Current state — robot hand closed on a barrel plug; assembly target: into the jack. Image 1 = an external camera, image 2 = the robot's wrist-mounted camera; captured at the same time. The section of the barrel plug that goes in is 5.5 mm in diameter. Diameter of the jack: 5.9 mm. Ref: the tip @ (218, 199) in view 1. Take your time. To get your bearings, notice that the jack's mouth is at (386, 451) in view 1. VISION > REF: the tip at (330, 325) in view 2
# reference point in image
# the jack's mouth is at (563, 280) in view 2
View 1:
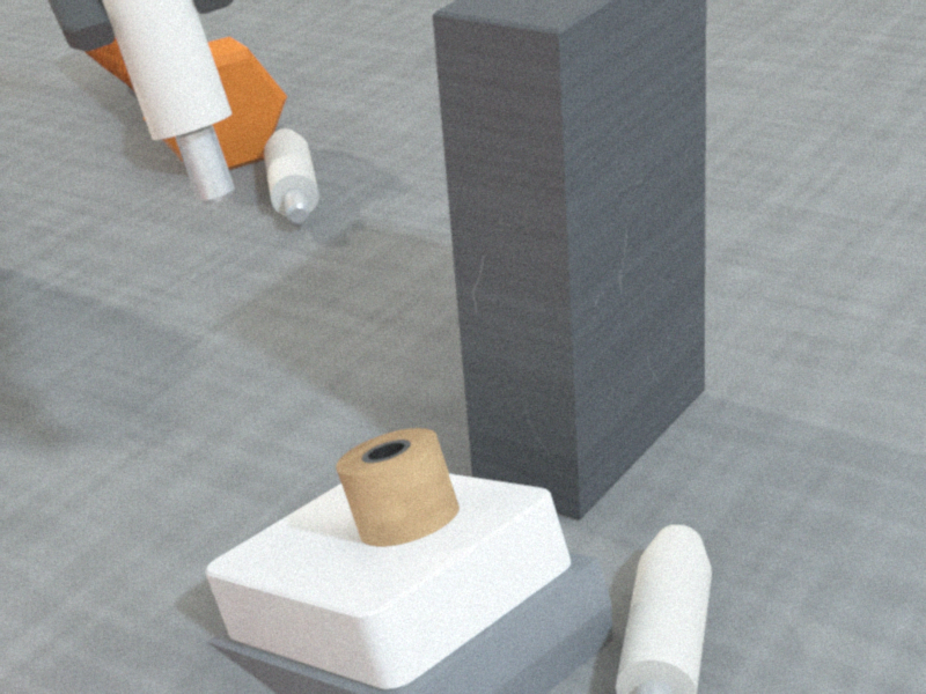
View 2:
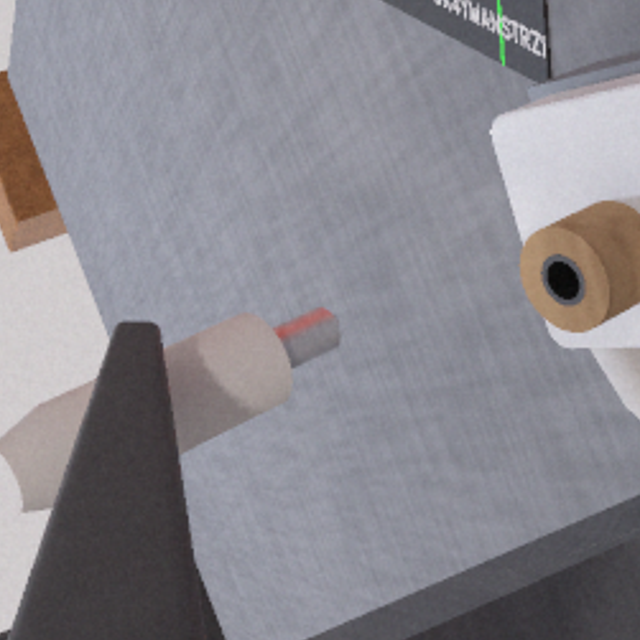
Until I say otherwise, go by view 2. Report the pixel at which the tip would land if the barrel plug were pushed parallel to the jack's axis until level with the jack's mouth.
(573, 210)
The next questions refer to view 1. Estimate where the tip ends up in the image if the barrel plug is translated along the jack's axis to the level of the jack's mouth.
(316, 477)
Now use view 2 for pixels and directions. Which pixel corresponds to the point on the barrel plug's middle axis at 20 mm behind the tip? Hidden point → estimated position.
(198, 388)
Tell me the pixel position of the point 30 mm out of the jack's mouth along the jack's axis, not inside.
(410, 358)
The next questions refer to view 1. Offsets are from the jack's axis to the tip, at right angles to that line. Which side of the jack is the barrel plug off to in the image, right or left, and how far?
Left, 11.2 mm
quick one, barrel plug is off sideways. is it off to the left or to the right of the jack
to the left
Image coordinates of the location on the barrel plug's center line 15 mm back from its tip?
(182, 98)
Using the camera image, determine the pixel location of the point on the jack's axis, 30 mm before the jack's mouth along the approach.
(324, 267)
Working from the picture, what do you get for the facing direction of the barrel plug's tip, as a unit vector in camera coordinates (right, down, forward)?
[0.29, 0.91, 0.29]
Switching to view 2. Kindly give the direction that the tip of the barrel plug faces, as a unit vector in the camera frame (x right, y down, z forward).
[0.80, -0.36, 0.48]
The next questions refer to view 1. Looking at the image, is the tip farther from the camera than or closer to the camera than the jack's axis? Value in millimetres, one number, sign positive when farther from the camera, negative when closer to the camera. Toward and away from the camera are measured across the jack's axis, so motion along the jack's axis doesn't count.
-0.6
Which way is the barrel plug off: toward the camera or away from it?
Toward the camera, 0.6 mm.
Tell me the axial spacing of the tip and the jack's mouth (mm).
44.4
